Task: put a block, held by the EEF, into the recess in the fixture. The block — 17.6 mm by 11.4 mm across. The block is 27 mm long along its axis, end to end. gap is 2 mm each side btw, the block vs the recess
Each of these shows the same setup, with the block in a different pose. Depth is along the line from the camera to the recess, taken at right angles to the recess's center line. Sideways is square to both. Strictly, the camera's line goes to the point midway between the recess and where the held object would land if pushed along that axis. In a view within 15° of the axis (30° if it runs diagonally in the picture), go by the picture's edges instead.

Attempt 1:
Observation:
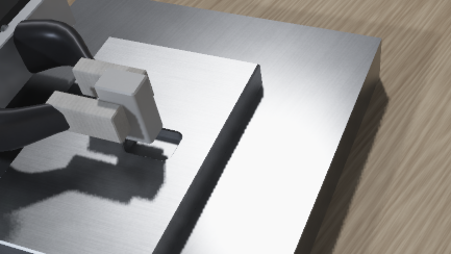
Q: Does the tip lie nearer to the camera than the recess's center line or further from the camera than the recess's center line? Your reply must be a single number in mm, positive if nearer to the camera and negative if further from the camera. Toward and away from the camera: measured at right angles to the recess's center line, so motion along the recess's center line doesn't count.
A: -3
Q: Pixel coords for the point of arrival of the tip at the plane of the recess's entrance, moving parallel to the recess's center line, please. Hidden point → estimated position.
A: (142, 139)
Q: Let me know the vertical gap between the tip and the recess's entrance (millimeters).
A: 5 mm

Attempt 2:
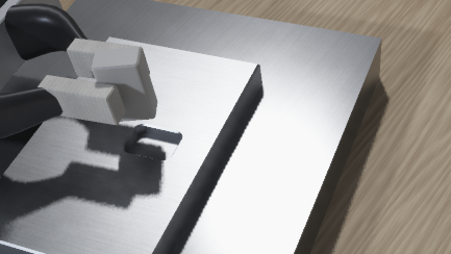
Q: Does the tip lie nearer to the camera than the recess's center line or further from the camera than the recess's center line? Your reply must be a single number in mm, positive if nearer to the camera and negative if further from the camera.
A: -7
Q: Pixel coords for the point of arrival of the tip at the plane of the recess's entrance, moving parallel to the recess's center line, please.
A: (142, 131)
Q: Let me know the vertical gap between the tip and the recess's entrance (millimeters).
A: 11 mm

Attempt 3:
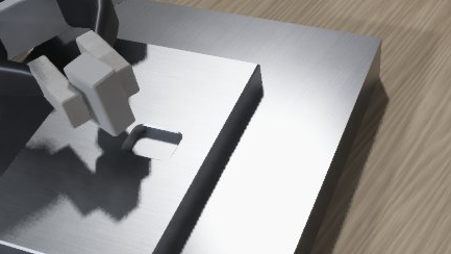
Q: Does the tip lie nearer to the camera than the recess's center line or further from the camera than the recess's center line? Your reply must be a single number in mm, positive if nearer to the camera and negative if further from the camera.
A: -6
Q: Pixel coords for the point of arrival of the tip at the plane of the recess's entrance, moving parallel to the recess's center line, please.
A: (121, 142)
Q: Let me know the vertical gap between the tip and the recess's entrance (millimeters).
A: 13 mm

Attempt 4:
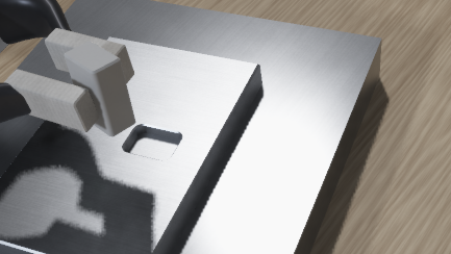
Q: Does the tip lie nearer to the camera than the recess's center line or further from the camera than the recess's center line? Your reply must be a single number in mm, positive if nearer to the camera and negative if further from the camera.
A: 11
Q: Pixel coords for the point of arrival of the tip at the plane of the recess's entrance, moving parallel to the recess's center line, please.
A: (131, 170)
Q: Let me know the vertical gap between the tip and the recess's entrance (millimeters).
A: 28 mm
